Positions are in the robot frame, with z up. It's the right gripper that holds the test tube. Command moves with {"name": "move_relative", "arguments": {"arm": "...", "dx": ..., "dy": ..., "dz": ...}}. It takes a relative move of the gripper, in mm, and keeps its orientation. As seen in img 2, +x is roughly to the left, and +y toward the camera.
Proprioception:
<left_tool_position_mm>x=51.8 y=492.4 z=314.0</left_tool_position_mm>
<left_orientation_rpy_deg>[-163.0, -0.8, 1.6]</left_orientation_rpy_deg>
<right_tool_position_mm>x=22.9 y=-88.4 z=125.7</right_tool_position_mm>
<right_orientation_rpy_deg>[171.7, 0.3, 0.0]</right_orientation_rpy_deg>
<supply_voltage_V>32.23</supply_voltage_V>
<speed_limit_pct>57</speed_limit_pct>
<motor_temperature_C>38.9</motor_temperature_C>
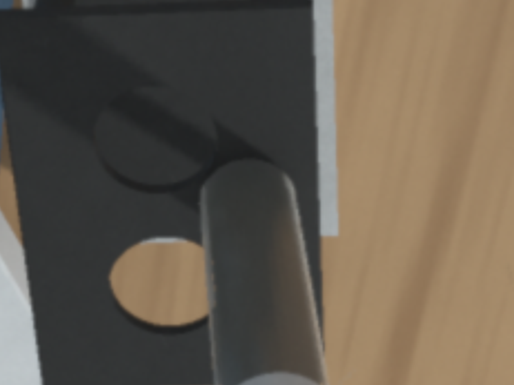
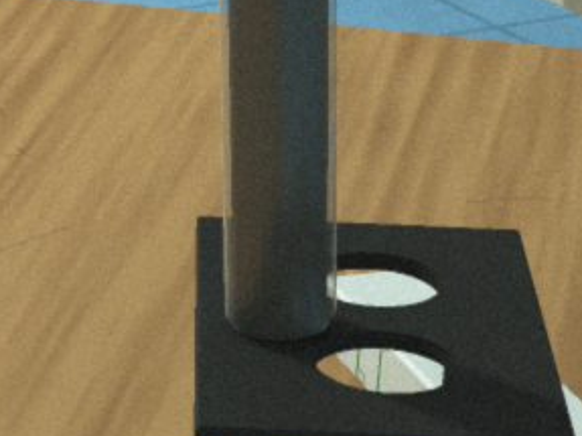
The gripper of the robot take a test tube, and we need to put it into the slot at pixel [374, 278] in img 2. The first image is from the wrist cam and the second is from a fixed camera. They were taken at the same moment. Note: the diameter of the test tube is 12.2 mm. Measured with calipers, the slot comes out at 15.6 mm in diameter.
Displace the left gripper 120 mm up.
{"name": "move_relative", "arguments": {"arm": "left", "dx": 0.0, "dy": 0.0, "dz": 120.0}}
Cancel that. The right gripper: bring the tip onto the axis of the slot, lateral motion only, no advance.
{"name": "move_relative", "arguments": {"arm": "right", "dx": -11.1, "dy": -13.9, "dz": 0.0}}
